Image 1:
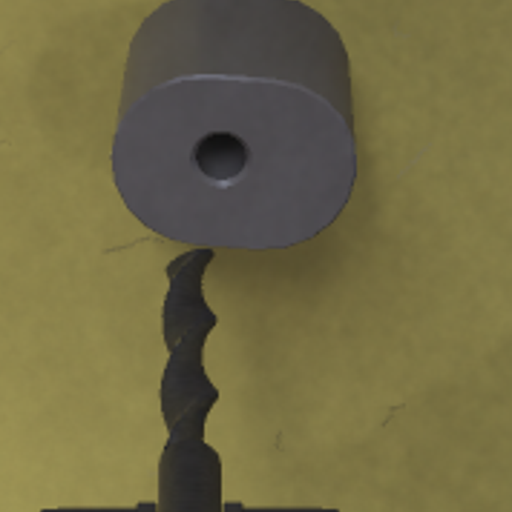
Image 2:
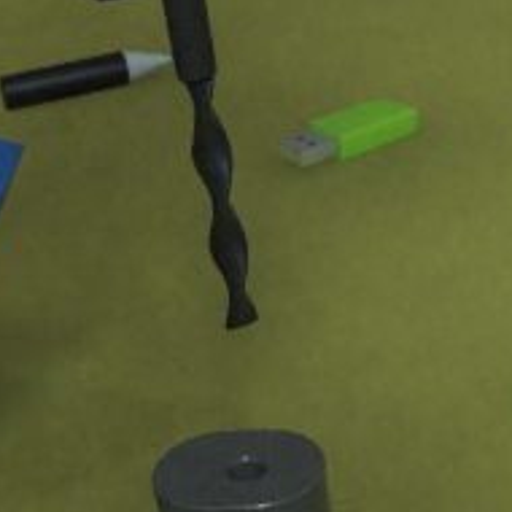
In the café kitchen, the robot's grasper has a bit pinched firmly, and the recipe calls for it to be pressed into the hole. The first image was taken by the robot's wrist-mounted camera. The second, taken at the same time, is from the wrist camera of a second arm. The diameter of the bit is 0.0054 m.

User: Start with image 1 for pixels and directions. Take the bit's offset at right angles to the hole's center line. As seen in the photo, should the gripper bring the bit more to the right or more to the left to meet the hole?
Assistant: It should bring it more to the right.

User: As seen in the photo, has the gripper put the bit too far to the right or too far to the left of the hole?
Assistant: It has put it too far to the left.

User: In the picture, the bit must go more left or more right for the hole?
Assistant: More right

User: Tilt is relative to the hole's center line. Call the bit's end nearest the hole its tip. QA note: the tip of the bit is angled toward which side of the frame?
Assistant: Left

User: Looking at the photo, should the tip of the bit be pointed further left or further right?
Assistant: It should be pointed further right.

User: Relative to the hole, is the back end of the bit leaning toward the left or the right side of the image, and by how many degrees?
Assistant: Toward the right side, 2.1 degrees
